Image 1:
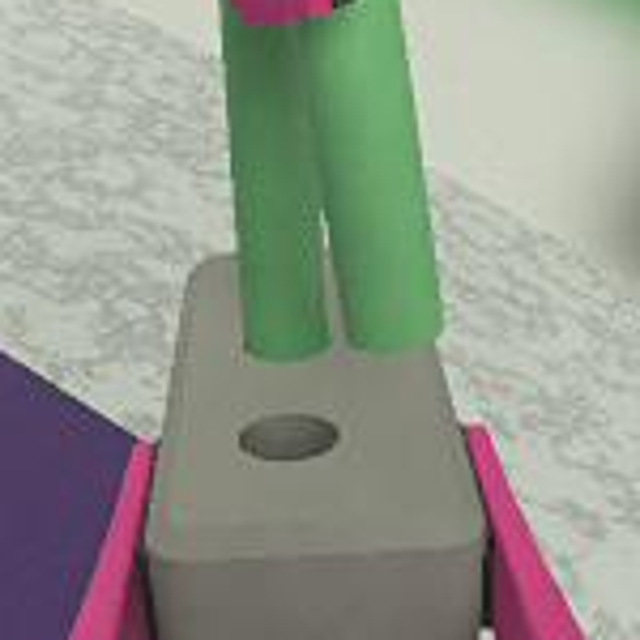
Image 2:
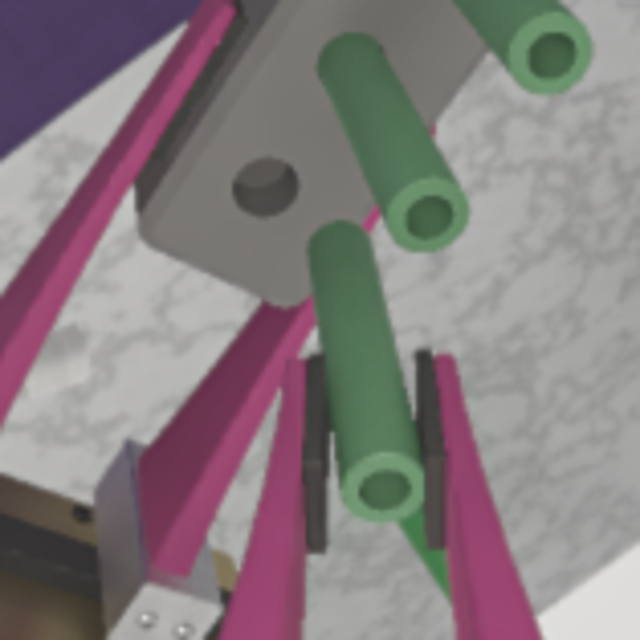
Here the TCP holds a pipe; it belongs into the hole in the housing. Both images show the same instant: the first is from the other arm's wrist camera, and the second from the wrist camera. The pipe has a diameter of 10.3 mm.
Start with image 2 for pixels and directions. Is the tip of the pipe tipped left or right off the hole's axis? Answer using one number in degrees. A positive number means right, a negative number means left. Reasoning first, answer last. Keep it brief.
Tip at (339, 250)
50 mm back along its center line: (376, 443)
If it were straight, that would be at (415, 458)
The difference has a component of 33.0 px left
At about 8.27 px/mm, that's 33.0 / 8.27 = 4.0 mm
Its rear end leans asin(4.0 / 50) = 5° that way, so its tip points right
Answer: 5
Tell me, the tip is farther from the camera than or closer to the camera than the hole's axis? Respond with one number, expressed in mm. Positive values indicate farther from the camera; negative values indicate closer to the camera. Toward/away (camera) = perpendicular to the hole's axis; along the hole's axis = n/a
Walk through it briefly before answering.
Image 2: tip at (339, 250), hole at (265, 187)
Image 1: tip at (394, 330), hole at (288, 436)
Let g be the gap along the axis, d the offset away from image 2's camera, and s the offset to the right in image 2
s ≈ 7.9 mm
In image 2 it looks 12.4 mm out along the axis: 0.48 g + 0.88 d - 0.04 s = 12.4
In image 1 it looks 10.1 mm out along the axis: 0.88 g - 0.32 d + 0.35 s = 10.1
Solving: g = 11.3 mm, d = 8.3 mm
Answer: 8.3
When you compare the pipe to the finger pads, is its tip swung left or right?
Left
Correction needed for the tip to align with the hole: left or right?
Left
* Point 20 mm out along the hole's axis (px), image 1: (277, 258)
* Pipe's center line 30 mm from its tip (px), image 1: (350, 44)
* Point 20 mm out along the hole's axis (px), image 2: (284, 251)
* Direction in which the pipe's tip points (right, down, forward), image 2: [-0.12, -0.55, 0.82]
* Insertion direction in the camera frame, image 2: [-0.21, -0.59, 0.78]
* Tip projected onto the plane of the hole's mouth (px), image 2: (327, 215)
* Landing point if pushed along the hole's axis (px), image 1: (396, 428)
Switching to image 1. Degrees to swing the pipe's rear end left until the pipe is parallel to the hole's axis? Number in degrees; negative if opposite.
-6
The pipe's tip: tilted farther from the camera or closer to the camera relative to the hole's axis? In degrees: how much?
Farther, 1°
